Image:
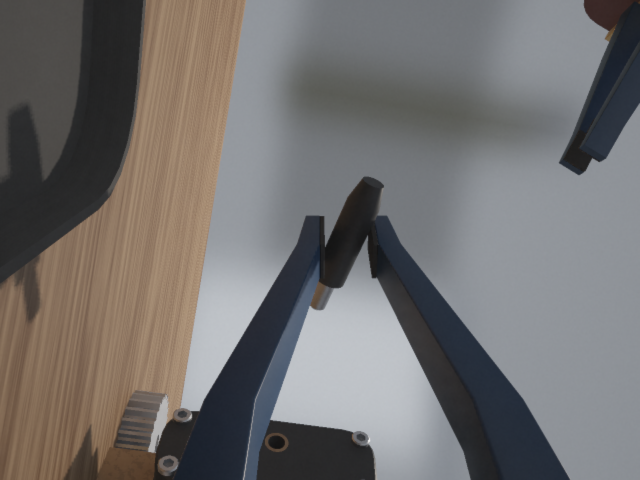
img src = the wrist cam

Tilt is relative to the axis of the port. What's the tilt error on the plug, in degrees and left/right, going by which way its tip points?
11° left
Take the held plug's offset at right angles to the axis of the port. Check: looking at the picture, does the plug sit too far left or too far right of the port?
Too far right
